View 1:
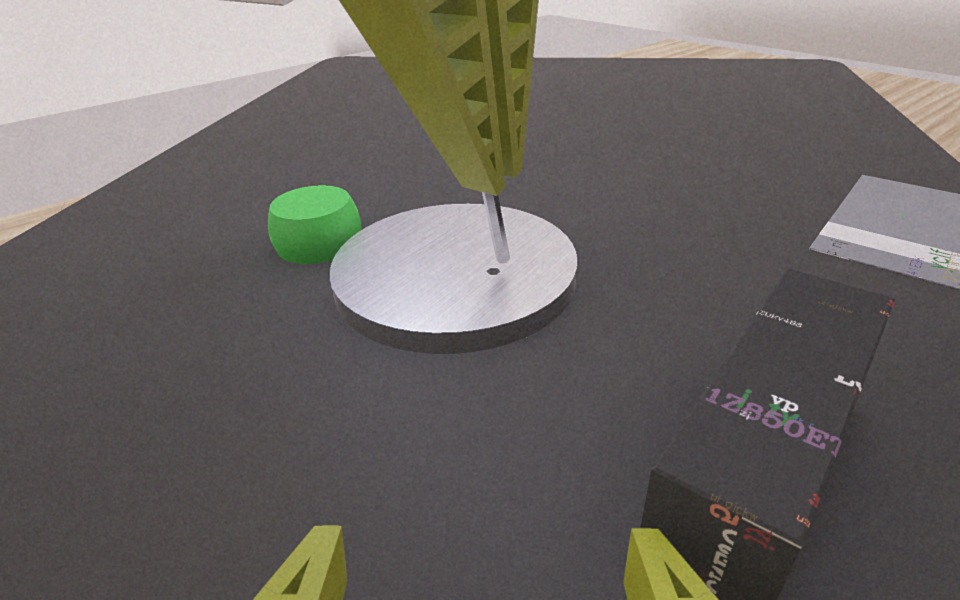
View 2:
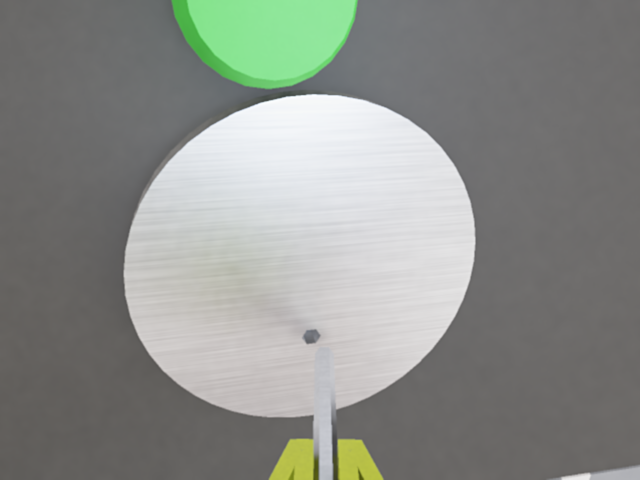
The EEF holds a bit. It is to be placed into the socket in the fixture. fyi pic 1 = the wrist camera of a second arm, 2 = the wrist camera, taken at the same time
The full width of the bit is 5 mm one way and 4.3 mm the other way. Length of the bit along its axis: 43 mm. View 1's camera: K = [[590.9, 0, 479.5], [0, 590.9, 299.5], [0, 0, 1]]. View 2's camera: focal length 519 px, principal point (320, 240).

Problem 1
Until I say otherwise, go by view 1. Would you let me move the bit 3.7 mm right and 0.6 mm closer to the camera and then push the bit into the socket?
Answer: No. That move goes the wrong way. Tilt the bit's back end 8 degrees right and 11 degrees farther from the camera, pivoting on its tip. Shift the bit 3.7 mm left and 0.6 mm closer to the camera. Then slide it straight in.
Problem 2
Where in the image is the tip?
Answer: (503, 259)
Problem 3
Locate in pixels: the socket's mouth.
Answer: (493, 271)
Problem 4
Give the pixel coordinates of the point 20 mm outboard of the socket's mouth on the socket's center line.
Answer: (491, 220)
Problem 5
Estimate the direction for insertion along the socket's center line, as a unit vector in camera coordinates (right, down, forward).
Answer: [0.04, 0.82, 0.57]
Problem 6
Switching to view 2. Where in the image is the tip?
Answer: (324, 353)
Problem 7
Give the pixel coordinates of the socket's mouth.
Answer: (311, 336)
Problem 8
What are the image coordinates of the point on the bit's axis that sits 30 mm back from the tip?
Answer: (325, 438)
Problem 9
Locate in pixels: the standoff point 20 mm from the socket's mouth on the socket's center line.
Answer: (329, 384)
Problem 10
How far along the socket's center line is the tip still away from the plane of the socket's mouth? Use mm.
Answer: 4.3 mm
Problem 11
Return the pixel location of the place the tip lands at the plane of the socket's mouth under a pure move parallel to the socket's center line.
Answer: (320, 343)
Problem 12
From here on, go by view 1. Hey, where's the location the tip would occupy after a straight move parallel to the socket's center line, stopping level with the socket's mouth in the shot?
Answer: (503, 270)
